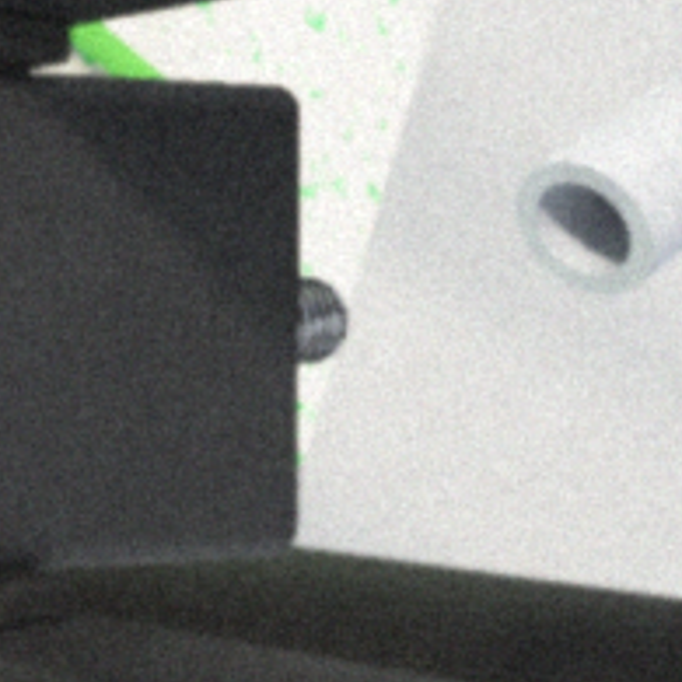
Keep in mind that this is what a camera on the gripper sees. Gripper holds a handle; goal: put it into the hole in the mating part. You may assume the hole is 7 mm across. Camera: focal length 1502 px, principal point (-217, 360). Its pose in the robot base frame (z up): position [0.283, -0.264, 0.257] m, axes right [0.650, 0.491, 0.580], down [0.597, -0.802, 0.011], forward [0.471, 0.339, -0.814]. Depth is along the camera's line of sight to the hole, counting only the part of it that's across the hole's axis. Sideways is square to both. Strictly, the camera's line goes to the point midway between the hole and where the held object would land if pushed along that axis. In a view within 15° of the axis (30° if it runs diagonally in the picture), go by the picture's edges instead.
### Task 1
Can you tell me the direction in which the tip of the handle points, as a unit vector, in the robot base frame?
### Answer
[0.79, 0.61, 0.01]

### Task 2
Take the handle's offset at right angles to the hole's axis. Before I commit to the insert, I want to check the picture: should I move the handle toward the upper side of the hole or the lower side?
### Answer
Move it toward the lower side in the picture.
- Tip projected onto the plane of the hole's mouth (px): (510, 188)

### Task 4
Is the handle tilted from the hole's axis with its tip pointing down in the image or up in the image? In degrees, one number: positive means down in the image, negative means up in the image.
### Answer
19

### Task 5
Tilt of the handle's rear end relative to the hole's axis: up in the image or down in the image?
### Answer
Up

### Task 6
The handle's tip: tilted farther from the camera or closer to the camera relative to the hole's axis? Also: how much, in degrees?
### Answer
26 deg farther
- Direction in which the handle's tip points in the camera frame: [0.82, -0.02, 0.57]

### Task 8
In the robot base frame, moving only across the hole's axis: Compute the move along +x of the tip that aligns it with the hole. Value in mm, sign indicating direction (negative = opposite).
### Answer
2.3

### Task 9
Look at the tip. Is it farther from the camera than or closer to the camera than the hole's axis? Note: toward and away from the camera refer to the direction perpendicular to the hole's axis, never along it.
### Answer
Farther

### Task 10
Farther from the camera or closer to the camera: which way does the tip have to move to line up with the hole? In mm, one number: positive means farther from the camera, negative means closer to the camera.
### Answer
-2.7
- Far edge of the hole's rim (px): (550, 249)

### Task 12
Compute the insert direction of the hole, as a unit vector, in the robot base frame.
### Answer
[0.38, 0.90, 0.24]
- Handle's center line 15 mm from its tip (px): (157, 321)
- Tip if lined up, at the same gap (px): (380, 369)
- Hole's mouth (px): (582, 229)
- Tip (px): (311, 321)
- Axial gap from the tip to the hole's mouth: 19.2 mm
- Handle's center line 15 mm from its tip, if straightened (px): (140, 436)

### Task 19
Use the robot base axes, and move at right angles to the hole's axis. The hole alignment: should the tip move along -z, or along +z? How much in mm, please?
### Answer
4.7 mm +z
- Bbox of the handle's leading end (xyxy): [275, 277, 350, 364]
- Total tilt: 32 deg
